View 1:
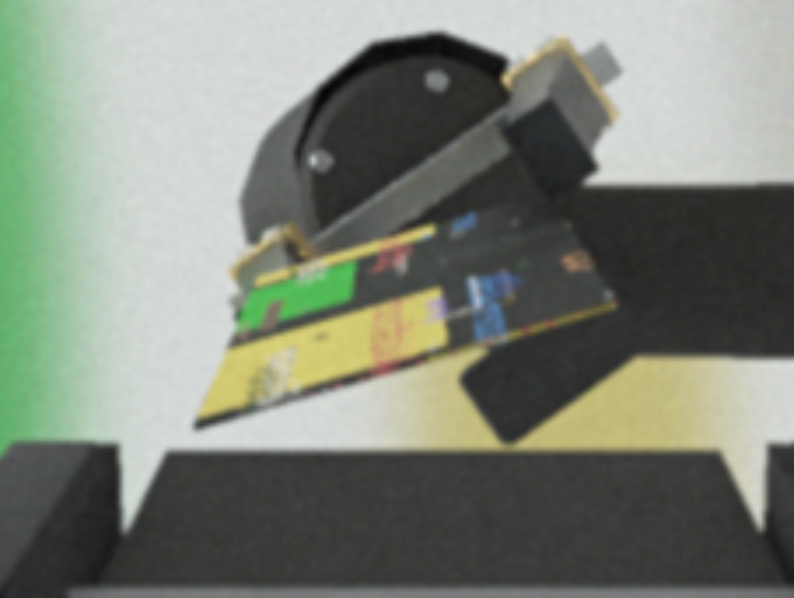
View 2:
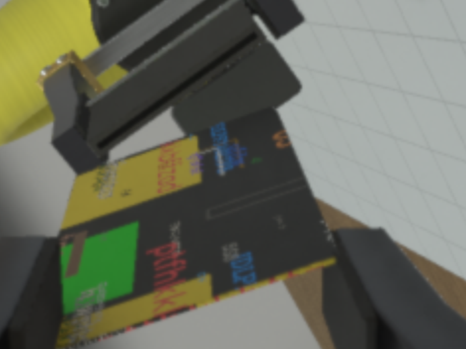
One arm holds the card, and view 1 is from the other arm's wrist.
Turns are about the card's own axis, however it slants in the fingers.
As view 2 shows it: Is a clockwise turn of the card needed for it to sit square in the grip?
yes
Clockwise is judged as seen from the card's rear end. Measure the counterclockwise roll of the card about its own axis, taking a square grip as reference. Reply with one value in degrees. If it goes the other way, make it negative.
18
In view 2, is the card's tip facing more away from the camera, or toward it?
away
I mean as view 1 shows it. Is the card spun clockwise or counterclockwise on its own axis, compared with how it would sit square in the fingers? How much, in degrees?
clockwise, 18°
